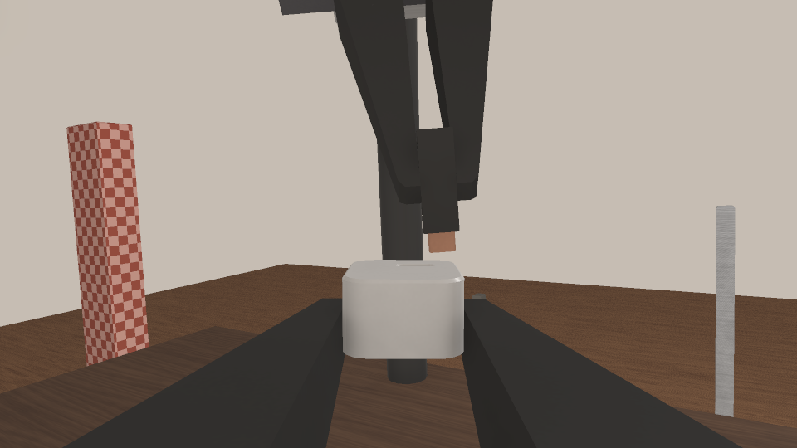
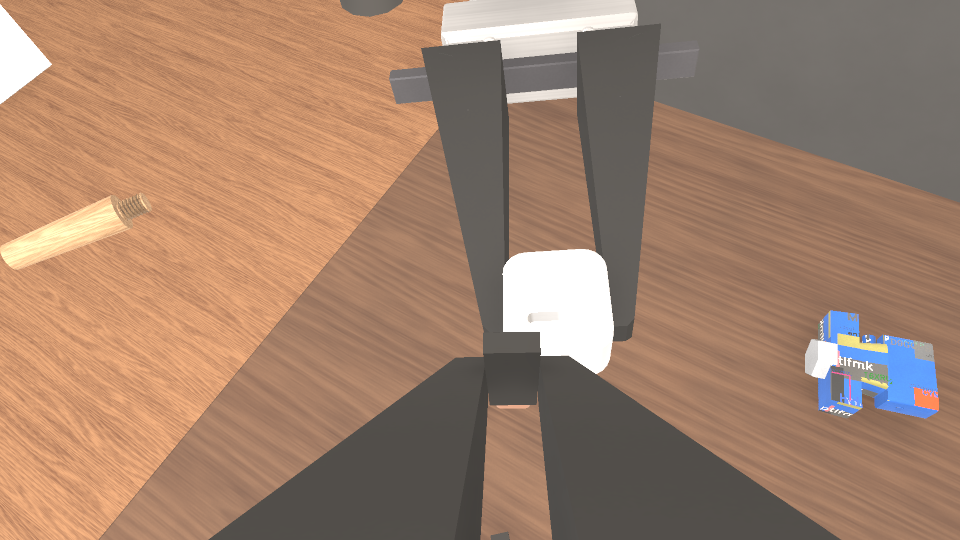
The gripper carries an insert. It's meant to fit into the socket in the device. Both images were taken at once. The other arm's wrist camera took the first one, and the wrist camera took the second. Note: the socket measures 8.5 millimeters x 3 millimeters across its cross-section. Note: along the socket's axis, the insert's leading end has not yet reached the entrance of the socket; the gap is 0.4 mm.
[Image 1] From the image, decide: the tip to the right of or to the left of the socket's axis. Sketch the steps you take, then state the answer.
Tip at (442, 251), socket at (415, 265)
Gap along the axis ≈ 0.4 mm
Pushed straight in, it lands at (442, 253)
Its miss has a component of 27.1 px to the right
Scale that way ≈ 3.9 px/mm
Offset = 27.1 / 3.9 = 6.9 mm
Final answer: Right
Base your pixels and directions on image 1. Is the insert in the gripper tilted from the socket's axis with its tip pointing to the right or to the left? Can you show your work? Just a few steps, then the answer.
Tip at (442, 251)
30 mm back along its center line: (435, 143)
If it were straight, that would be at (443, 142)
The difference has a component of 7.9 px to the left
At about 3.67 px/mm, that's 7.9 / 3.67 = 2.2 mm
Its back end leans asin(2.2 / 30) = 4° that way, so its tip points to the right
Final answer: Right
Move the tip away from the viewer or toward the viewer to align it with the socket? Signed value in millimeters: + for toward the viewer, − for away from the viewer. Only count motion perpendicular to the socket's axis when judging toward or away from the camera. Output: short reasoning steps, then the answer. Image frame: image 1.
Image 1: tip at (442, 251), socket at (415, 265)
Image 2: tip at (513, 404), socket at (545, 316)
Let g be the gap along the axis, d the offset away from image 1's camera, and s the offset to the right in image 1
s ≈ 6.9 mm
In image 1 it looks 3.8 mm out along the axis: 0.99 g + 0.16 d = 3.8
In image 2 it looks -18.6 mm out along the axis: 0.44 g - 0.9 d + 0.07 s = -18.6
Solving: g = 0.4 mm, d = 21.4 mm
Final answer: +21.4
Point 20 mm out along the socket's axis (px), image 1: (415, 180)
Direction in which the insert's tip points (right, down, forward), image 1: [0.07, 1.00, 0.06]
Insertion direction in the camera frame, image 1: [0.00, 1.00, 0.07]
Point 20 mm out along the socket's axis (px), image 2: (542, 274)
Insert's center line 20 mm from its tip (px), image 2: (512, 371)
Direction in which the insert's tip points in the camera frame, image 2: [0.05, 0.51, 0.86]
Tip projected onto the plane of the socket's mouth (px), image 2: (513, 404)
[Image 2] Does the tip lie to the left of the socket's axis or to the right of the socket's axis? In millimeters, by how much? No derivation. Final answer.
10.2 mm left
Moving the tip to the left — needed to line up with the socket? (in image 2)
No
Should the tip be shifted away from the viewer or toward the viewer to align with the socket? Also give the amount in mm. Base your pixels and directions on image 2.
20.2 mm away
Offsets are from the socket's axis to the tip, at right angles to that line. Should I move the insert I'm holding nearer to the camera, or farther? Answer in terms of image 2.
I should move it farther.
